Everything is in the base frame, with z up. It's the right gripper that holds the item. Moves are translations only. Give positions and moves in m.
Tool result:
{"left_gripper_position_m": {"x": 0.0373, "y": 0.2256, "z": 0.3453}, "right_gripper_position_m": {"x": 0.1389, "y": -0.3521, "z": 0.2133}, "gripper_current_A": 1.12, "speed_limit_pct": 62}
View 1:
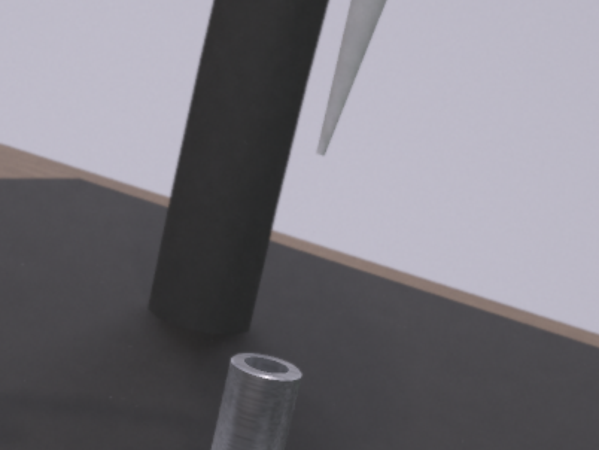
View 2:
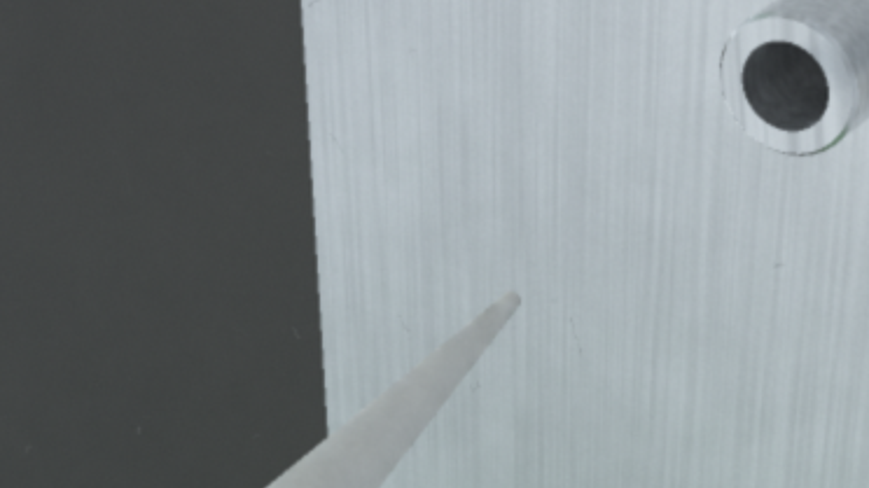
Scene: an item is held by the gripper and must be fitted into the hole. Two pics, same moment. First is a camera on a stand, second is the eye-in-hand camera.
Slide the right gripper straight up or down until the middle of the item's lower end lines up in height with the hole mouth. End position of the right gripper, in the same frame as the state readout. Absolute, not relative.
{"x": 0.1389, "y": -0.3521, "z": 0.1734}
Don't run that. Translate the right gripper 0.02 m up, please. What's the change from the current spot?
{"x": 0.0000, "y": 0.0000, "z": 0.0200}
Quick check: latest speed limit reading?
62%
